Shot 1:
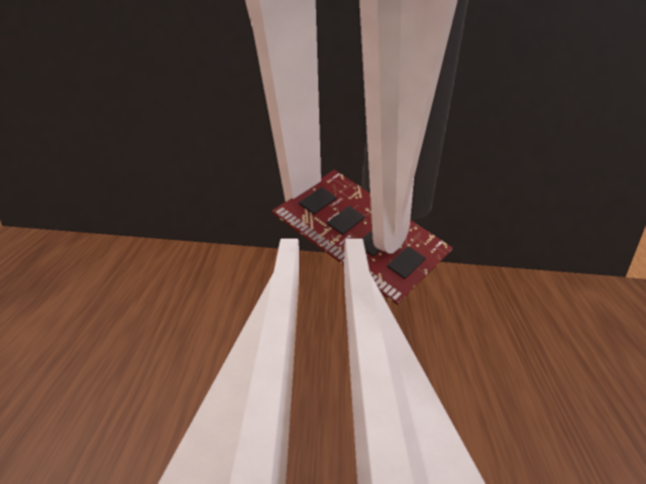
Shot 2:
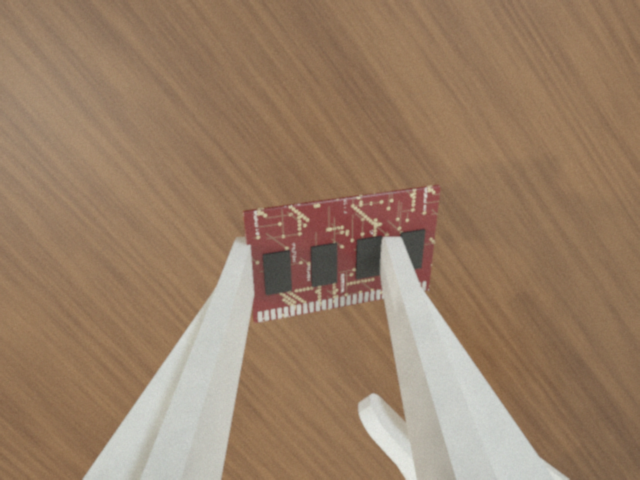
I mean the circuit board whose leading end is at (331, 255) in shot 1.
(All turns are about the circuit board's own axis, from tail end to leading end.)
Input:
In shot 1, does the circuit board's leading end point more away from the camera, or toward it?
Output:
toward

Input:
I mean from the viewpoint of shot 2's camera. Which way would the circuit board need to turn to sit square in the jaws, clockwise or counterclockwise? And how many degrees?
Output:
clockwise, 17°
